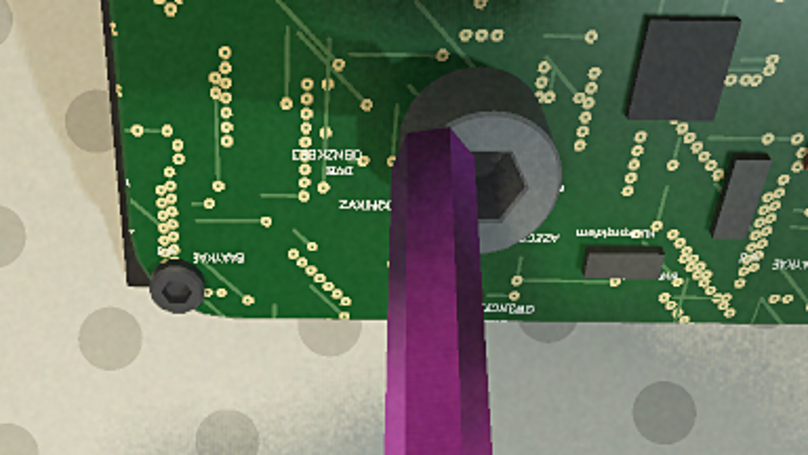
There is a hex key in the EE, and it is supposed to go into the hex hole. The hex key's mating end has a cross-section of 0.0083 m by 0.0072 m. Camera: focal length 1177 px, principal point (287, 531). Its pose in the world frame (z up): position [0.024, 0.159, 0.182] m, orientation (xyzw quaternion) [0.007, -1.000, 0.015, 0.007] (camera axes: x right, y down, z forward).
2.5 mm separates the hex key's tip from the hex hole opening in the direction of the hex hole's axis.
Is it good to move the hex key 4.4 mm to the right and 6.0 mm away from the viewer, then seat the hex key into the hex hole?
No. Swing the hex key's tail end 5° to the right and 2° toward the viewer, pivoting on its leading end. Twist it 12° clockwise, as seen from its tail end. Then make that move, and guide it straight in.
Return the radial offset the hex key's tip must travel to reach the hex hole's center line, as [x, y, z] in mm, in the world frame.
[-6.1, 3.0, -3.2]
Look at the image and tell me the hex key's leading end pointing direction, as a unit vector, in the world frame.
[-0.07, -0.77, -0.64]
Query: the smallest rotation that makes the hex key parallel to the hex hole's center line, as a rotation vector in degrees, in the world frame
[4, -3, 3]
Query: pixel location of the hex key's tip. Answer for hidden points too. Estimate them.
(432, 159)
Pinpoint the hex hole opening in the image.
(483, 187)
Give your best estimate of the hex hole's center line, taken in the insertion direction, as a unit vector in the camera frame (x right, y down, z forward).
[0.00, -0.70, 0.71]
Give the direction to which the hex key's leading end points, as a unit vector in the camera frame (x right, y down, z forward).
[0.07, -0.75, 0.66]
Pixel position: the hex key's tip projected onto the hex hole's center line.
(486, 199)
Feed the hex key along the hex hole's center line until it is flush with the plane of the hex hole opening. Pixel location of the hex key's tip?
(430, 147)
